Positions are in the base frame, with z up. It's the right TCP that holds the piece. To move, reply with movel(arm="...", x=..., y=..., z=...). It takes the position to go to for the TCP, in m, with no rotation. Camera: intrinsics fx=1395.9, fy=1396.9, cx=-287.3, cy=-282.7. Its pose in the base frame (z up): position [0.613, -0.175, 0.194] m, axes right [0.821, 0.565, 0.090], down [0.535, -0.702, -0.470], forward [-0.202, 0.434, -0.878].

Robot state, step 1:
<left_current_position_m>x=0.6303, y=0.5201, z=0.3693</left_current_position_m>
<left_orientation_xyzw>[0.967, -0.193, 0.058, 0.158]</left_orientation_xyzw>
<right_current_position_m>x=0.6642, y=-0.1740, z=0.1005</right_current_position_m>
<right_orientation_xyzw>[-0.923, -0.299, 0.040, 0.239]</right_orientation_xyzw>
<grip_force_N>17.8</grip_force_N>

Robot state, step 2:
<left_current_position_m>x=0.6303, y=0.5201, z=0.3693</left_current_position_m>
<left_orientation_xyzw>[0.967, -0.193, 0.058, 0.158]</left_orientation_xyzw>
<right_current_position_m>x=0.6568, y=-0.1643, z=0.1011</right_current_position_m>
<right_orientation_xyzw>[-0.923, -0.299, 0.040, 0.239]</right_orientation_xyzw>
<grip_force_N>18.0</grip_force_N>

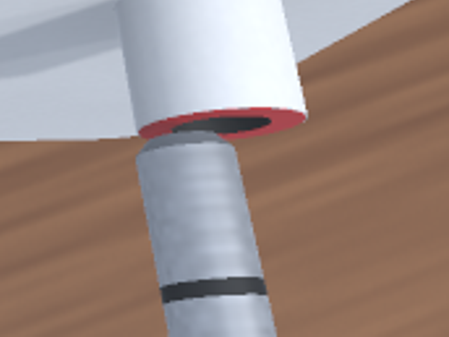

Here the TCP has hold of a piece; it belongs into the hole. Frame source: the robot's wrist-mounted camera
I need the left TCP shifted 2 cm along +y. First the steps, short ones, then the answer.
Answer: Now at x=0.6303, y=0.5201, z=0.3693
Move by x=0.0000, y=0.0200, z=0.0000
x: 0.6303 + 0.0000 = 0.6303
y: 0.5201 + 0.0200 = 0.5401
z: 0.3693 + 0.0000 = 0.3693
Answer: movel(arm="left", x=0.6303, y=0.5401, z=0.3693)
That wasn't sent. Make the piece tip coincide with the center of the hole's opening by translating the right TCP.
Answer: movel(arm="right", x=0.6591, y=-0.1611, z=0.0992)
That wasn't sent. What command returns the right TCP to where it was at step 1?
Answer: movel(arm="right", x=0.6642, y=-0.1740, z=0.1005)
